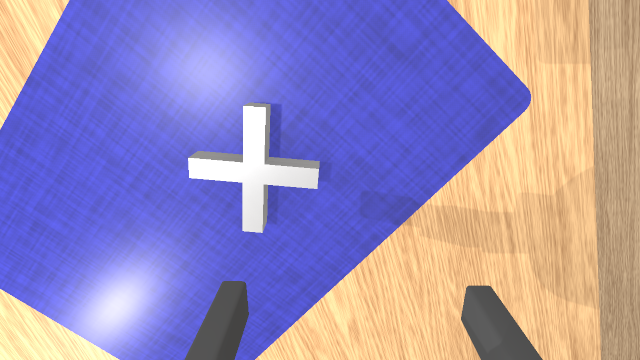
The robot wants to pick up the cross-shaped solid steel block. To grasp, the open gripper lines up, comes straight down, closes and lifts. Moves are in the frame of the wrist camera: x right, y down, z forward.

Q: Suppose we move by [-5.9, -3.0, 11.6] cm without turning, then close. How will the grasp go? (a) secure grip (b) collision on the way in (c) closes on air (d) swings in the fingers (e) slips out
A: a

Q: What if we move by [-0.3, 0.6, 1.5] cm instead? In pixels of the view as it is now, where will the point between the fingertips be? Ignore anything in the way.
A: [344, 302]

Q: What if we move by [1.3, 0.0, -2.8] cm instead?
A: [406, 335]
